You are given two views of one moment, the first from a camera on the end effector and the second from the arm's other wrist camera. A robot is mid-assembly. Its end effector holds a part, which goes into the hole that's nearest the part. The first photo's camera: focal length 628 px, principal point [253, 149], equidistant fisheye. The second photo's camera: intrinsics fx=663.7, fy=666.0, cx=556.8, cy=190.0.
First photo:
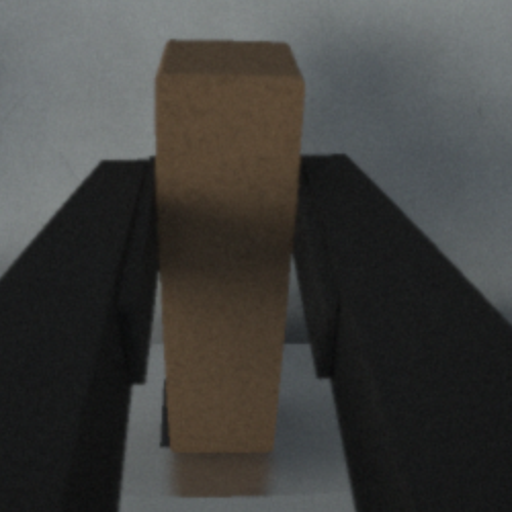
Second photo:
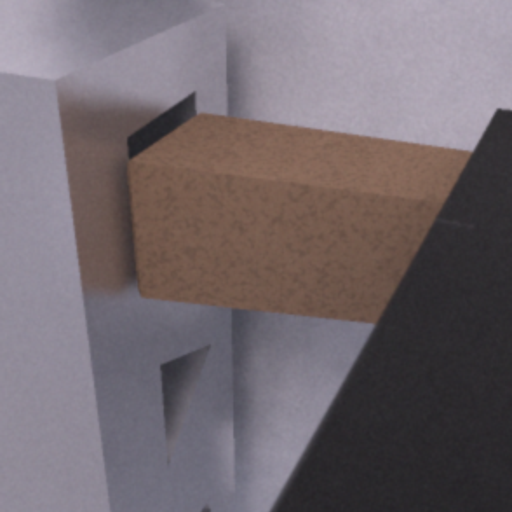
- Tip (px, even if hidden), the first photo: [221, 418]
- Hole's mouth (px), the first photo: [209, 412]
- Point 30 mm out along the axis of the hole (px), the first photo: [212, 292]
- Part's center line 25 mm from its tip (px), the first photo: [222, 322]
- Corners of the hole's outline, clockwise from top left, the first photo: [163, 379], [254, 379], [261, 447], [159, 447]
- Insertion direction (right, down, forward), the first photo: [-0.05, 0.92, 0.39]
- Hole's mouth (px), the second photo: [168, 178]
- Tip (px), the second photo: [166, 199]
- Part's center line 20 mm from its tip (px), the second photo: [320, 218]
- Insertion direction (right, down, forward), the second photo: [-0.98, -0.14, -0.14]
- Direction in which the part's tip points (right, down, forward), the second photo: [-0.98, -0.14, -0.11]
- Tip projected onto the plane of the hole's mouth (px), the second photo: [162, 198]
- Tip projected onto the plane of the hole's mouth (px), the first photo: [221, 419]
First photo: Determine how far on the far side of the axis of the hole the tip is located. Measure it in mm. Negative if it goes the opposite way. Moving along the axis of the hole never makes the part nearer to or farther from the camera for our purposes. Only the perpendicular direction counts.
-2.0
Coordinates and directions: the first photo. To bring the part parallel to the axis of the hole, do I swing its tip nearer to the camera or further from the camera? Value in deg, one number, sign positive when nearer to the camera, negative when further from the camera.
1
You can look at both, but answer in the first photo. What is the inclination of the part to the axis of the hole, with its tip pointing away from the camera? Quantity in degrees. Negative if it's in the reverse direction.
1
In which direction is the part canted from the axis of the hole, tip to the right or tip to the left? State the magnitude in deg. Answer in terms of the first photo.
1 degree right
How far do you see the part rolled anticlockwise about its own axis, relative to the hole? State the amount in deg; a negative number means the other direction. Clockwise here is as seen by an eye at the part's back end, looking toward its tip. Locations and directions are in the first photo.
-1
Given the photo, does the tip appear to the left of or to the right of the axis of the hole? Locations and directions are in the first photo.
Right
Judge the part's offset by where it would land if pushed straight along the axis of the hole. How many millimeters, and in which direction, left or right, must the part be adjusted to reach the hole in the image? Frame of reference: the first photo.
2.2 mm, left
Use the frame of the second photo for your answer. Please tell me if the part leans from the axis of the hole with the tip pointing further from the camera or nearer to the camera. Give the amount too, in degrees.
1 degree further
